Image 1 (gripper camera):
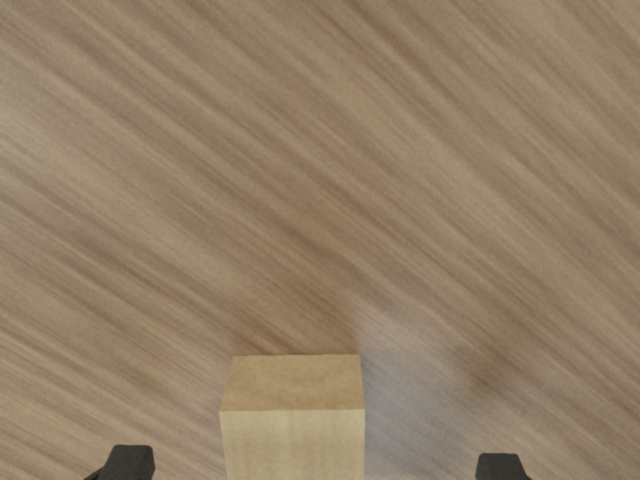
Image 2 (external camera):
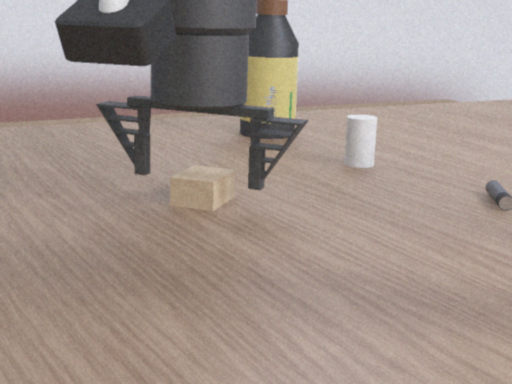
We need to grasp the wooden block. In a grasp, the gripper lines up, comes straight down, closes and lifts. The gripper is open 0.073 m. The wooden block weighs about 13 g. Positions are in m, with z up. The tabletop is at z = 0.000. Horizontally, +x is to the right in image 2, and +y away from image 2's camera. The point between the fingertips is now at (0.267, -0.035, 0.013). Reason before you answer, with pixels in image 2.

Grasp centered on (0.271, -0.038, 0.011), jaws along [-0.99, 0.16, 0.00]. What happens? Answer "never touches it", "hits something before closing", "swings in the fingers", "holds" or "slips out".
Open fingertips: (148, 181) and (258, 189)
Their height above the table: 0.011 m
Way in: clear.
The fingers overlap it by 0.008 m from their tips.
Width at the pads: 0.030 m
Once gripped, the pads press on it about 10° from head-on.
Weight: about 13 g
Center of mass: (203, 187), 0.002 m horizontally from the middle of where it's gripped
The pads can hold that.
Answer: holds
